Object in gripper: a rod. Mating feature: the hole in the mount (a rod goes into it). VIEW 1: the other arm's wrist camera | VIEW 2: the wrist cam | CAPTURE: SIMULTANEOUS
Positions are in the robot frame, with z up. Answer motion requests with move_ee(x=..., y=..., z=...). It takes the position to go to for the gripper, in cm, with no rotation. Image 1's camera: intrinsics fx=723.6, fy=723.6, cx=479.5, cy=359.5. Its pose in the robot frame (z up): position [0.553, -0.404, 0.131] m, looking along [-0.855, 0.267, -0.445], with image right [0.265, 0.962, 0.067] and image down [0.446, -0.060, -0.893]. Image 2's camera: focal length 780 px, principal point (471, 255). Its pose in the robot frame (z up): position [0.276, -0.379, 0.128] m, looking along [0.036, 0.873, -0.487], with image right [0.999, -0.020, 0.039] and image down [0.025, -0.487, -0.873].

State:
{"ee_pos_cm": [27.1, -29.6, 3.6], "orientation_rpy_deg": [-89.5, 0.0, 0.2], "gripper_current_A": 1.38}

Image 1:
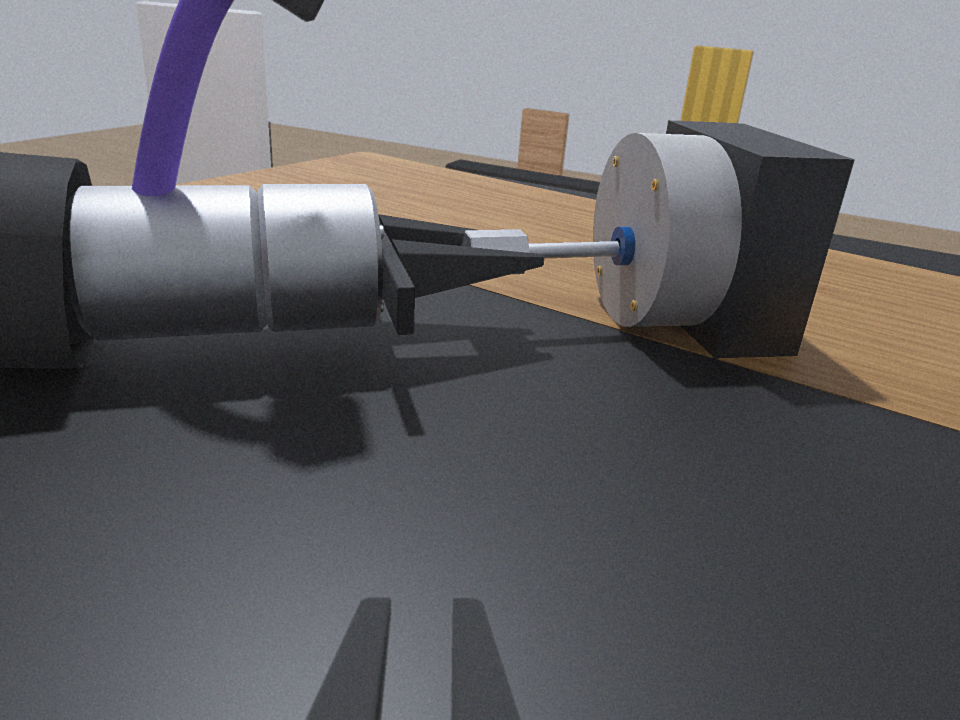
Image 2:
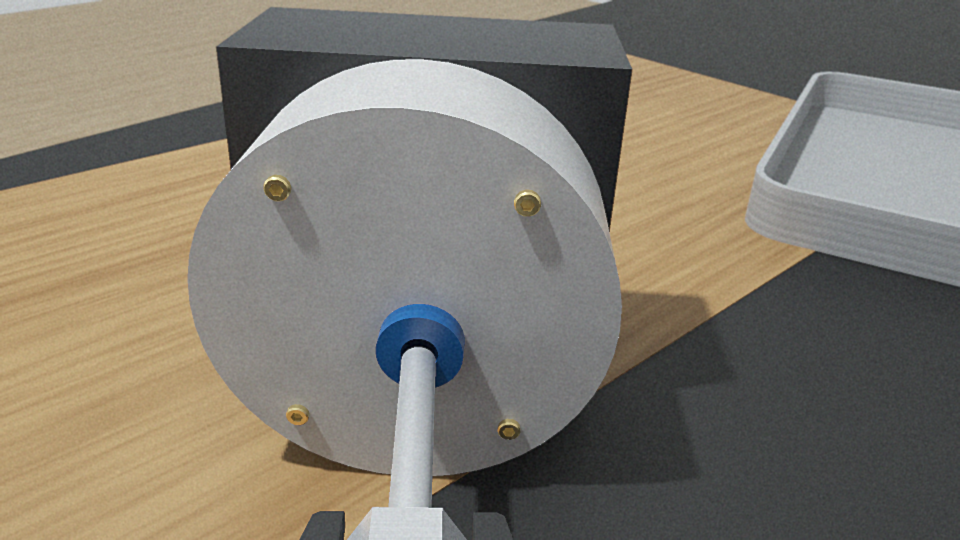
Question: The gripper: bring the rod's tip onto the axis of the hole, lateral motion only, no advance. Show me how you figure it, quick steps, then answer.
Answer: Now at [27.1, -29.6, 3.6]
Move by [0.0, 0.0, 0.1]
x: 27.1 + 0.0 = 27.1
y: -29.6 + 0.0 = -29.6
z: 3.6 + 0.1 = 3.7
Answer: move_ee(x=27.1, y=-29.6, z=3.7)
